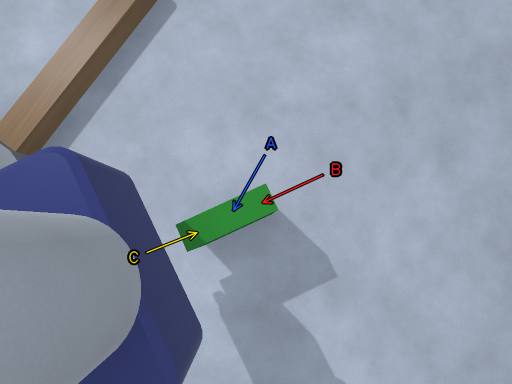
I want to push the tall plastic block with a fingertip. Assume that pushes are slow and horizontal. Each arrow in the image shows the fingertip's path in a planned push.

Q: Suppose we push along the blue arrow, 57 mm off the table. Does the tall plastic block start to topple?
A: Yes.
